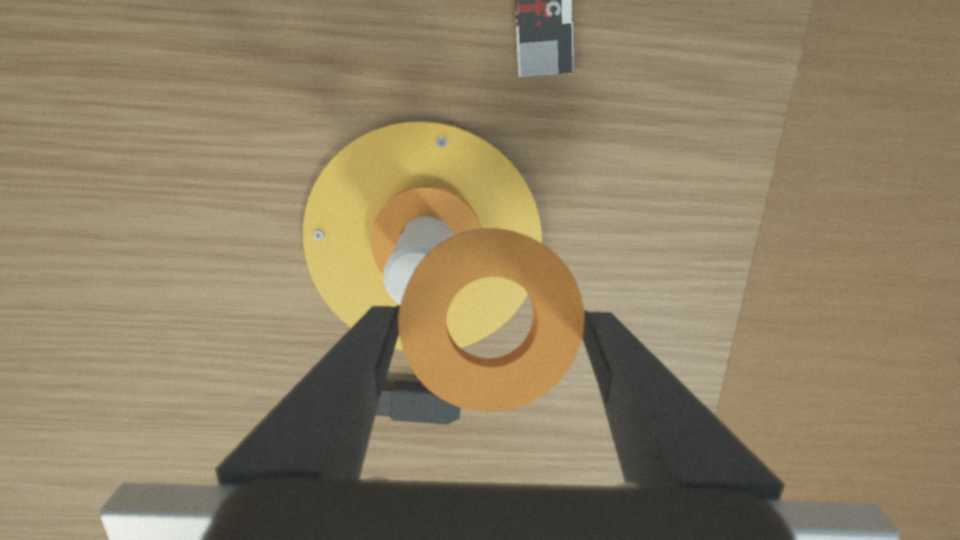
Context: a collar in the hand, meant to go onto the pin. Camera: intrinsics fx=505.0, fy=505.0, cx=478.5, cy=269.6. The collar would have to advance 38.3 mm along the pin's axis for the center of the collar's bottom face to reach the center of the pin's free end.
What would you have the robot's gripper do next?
Swing the collar's tail end 11 degrees away from the camera, pivoting on its leading end. Move the collar 25 mm left and 5 mm away from the camera. Then guide it straight on.
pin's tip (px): [416, 279]
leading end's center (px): [489, 315]
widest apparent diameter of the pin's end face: 57 px
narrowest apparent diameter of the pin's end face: 53 px
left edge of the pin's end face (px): [387, 276]
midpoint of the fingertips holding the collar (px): [491, 319]
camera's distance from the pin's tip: 18.5 cm
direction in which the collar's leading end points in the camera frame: [-0.07, -0.13, 0.99]
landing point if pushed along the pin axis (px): [485, 273]
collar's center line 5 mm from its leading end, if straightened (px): [490, 322]
